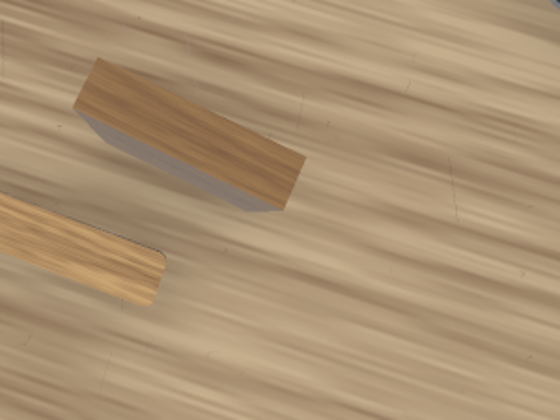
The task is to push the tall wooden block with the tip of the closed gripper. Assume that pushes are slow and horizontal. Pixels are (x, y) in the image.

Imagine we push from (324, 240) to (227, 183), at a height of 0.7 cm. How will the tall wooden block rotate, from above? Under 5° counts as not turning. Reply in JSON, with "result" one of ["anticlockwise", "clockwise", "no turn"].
{"result": "no turn"}
